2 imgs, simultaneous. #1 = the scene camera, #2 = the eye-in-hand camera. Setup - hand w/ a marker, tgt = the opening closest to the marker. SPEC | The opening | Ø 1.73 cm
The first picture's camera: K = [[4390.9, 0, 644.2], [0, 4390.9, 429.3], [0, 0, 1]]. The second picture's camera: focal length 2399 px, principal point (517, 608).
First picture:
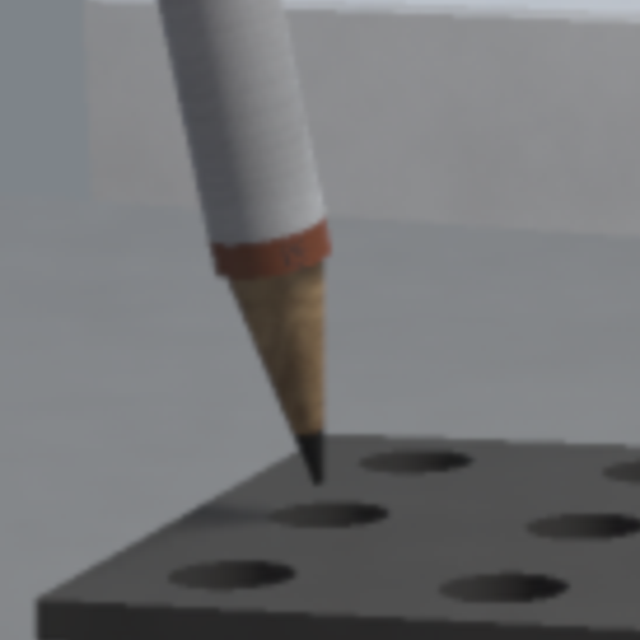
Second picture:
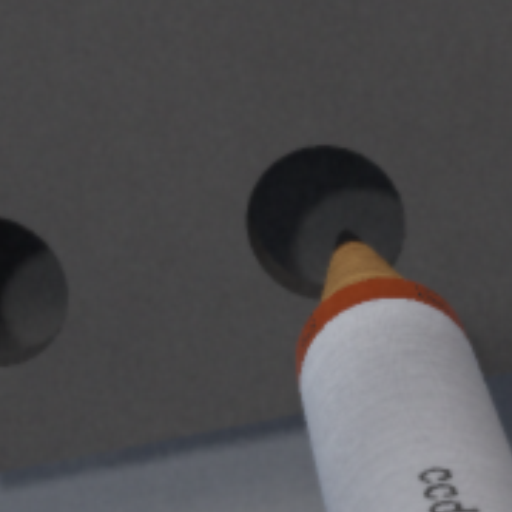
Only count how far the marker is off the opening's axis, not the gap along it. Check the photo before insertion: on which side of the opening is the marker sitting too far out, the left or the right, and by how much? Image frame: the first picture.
The left, 1 mm
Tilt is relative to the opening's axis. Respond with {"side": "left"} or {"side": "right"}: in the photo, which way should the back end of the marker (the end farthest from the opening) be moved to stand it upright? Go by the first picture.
{"side": "right"}
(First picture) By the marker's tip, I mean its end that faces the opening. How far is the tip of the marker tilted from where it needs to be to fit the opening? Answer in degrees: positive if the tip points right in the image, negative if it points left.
+9°
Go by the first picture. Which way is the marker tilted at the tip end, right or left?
Right
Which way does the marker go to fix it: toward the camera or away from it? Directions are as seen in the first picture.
Away from the camera, 2 mm.
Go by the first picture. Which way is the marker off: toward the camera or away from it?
Toward the camera, 2 mm.
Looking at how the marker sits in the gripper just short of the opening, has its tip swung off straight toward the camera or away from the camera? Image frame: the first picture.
Its tip has swung 6° away from the camera.
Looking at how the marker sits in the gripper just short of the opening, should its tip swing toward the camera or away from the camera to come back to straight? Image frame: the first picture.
Its tip should swing 6° toward the camera.
